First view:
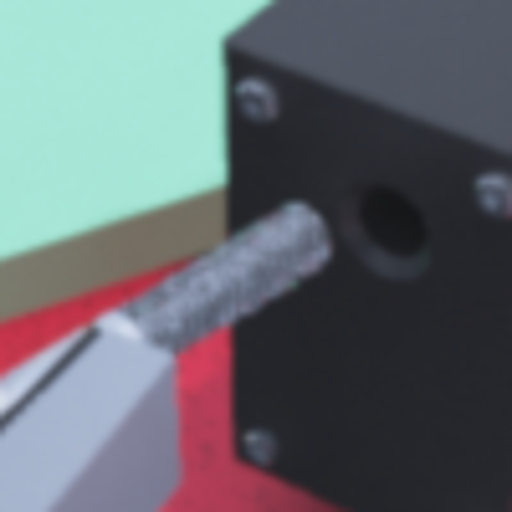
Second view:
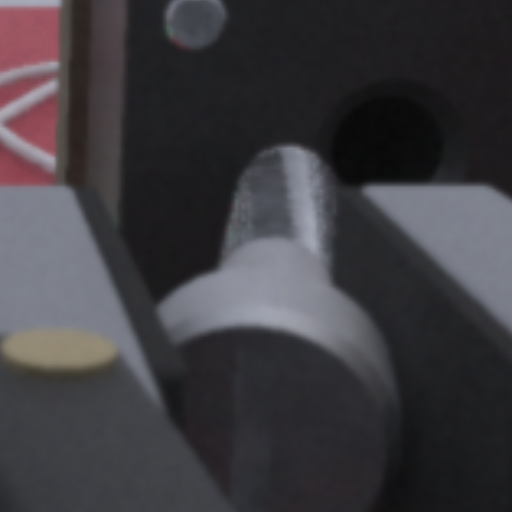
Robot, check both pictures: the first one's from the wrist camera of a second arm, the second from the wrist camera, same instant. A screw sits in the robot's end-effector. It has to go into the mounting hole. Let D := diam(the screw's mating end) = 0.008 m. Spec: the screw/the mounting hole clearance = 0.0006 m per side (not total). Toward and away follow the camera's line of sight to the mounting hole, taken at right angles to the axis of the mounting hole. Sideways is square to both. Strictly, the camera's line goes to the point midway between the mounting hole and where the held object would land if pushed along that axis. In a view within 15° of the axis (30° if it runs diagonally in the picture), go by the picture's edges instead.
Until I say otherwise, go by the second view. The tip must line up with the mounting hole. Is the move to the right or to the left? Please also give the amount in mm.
right, 8.6 mm
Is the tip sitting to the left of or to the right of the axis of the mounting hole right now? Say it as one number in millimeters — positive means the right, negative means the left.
-8.6
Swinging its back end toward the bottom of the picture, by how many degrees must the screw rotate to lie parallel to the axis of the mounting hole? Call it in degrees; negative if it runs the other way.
0
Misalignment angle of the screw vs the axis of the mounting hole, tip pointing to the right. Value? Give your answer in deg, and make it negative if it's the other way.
11
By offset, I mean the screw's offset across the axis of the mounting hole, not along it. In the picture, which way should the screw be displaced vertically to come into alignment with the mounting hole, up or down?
Up
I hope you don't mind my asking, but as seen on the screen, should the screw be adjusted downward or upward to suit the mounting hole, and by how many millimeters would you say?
Upward, 2.7 mm
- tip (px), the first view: (306, 234)
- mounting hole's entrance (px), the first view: (384, 230)
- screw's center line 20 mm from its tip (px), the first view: (175, 315)
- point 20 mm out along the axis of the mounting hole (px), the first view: (283, 327)
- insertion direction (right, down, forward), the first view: [0.54, -0.59, 0.60]
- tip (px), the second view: (287, 192)
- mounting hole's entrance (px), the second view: (391, 154)
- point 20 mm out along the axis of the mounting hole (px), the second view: (454, 220)
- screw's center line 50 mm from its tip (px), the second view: (255, 423)
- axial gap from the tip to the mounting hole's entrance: 2.5 mm
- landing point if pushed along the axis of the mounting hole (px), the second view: (282, 185)
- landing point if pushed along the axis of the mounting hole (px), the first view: (319, 223)
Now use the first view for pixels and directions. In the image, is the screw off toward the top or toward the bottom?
Top
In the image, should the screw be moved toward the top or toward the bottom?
Bottom
